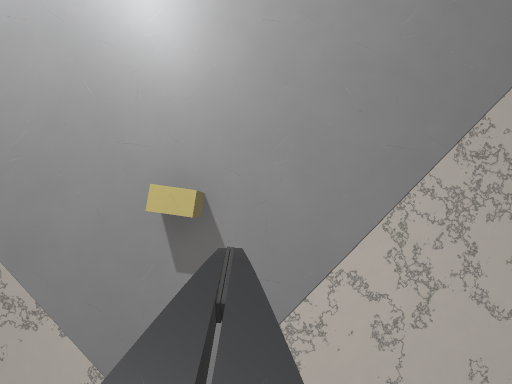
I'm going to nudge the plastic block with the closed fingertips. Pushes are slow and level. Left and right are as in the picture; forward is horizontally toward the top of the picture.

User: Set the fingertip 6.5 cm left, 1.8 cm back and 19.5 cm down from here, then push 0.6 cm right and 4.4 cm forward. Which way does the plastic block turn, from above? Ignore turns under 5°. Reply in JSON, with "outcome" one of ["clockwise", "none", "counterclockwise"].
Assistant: {"outcome": "counterclockwise"}
